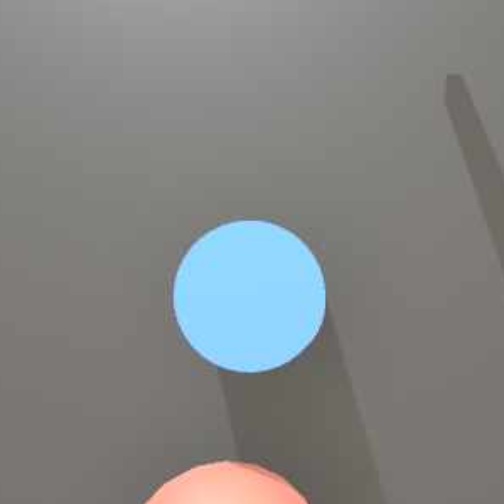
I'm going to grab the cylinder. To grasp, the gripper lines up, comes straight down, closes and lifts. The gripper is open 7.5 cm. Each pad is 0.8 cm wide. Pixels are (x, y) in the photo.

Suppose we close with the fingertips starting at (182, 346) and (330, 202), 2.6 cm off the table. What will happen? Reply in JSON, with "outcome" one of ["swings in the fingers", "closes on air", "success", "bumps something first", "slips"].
{"outcome": "success"}
